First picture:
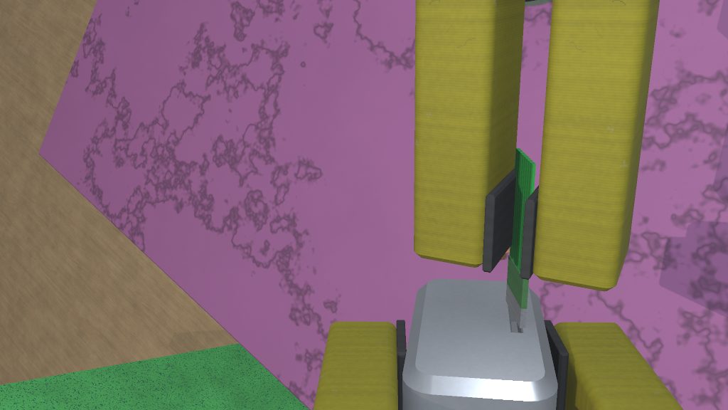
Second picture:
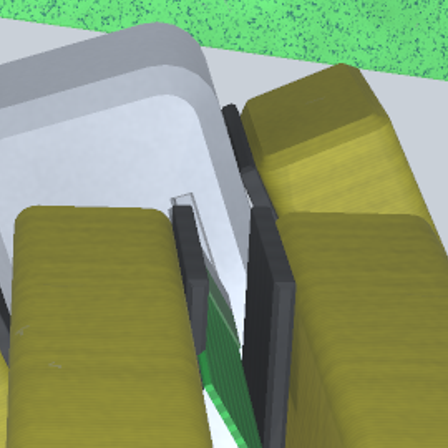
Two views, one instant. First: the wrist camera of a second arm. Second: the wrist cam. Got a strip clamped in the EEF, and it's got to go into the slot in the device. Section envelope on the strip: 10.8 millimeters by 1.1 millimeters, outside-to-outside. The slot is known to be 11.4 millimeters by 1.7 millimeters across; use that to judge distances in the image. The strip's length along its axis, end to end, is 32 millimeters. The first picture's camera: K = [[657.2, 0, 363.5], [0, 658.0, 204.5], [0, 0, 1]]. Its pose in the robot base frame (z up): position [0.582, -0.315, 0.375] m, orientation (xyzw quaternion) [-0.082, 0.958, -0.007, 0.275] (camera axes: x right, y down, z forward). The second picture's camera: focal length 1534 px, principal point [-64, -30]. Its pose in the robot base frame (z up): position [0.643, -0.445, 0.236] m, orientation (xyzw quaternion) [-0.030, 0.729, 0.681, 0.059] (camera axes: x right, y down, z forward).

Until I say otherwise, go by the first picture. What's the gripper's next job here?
Turn the strip 11° clockwise, as seen from its back end. Then slide it straight in.

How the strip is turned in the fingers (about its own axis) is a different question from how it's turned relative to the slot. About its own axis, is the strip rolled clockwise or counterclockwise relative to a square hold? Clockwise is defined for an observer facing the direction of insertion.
counterclockwise
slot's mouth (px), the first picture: [515, 317]
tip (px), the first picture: [515, 313]
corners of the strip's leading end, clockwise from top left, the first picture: [505, 300], [511, 300], [525, 327], [519, 328]
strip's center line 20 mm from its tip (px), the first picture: [521, 216]
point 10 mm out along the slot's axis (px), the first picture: [517, 269]
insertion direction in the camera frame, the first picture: [0.02, 0.95, 0.31]
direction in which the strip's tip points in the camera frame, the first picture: [0.02, 0.94, 0.33]
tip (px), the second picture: [198, 252]
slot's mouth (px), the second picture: [198, 250]
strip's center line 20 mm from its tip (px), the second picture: [221, 361]
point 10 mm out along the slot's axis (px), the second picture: [207, 298]
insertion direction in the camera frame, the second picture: [0.08, -0.26, 0.96]
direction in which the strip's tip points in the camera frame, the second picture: [0.06, -0.28, 0.96]
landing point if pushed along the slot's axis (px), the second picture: [197, 249]
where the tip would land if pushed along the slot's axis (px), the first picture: [515, 317]
